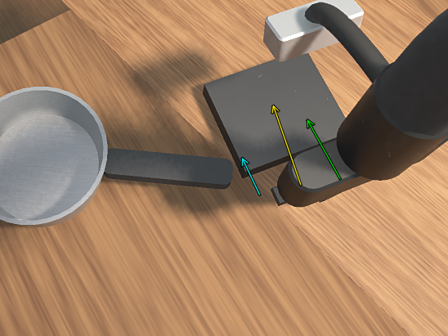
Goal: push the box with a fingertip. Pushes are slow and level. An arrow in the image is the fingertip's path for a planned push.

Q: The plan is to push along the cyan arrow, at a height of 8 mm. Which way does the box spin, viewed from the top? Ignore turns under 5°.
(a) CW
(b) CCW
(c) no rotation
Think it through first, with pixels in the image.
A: The push goes from [259, 194] to [242, 158].
In the image, it goes mostly up.
The center of mass is at [274, 111].
The push's line passes left of the center of mass.
Pushing up, left of the center of mass, turns it clockwise.
Answer: a
